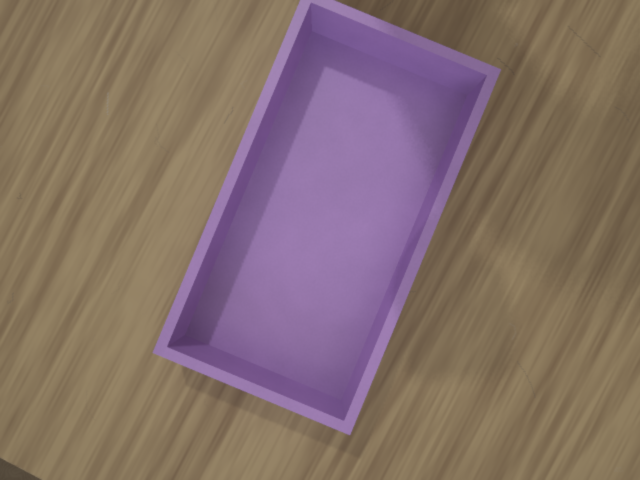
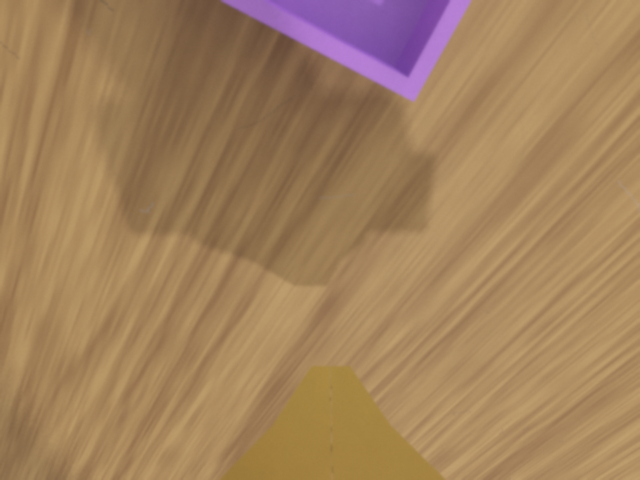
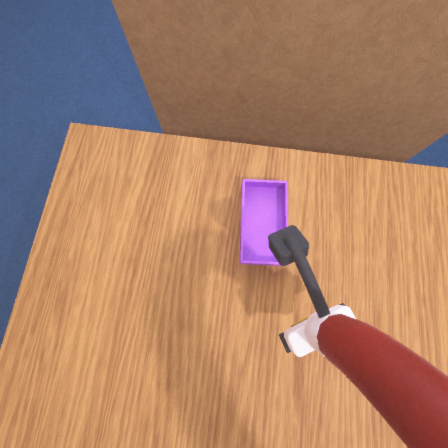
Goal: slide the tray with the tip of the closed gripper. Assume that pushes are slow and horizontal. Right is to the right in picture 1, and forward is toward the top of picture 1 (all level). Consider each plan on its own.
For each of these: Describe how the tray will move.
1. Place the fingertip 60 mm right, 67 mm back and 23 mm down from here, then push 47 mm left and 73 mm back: It slides along with almost no turn.
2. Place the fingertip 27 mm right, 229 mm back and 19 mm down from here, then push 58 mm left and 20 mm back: It slides, and turns clockwise by about 25° (seen from above).
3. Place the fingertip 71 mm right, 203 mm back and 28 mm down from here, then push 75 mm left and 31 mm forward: It slides along with almost no turn.
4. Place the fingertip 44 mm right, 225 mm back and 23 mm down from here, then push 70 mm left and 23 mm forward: It slides, and turns clockwise by about 35° (seen from above).
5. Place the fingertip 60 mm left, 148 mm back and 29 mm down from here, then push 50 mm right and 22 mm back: It slides along with almost no turn.
